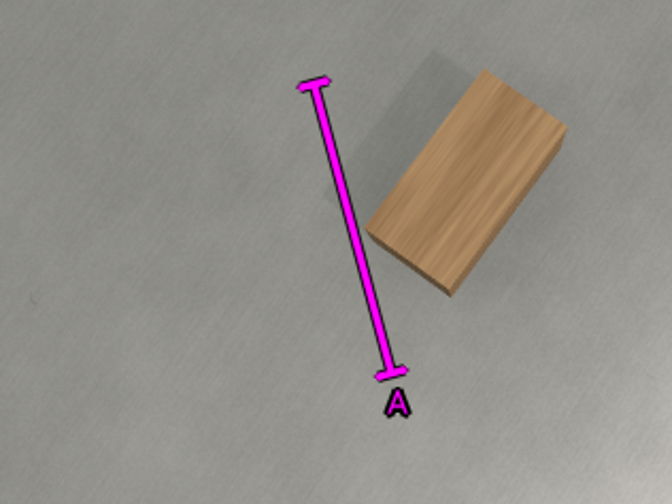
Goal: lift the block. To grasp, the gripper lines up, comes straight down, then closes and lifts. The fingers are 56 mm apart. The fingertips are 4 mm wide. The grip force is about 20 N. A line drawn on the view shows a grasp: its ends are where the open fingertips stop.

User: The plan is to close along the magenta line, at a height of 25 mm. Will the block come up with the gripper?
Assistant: No
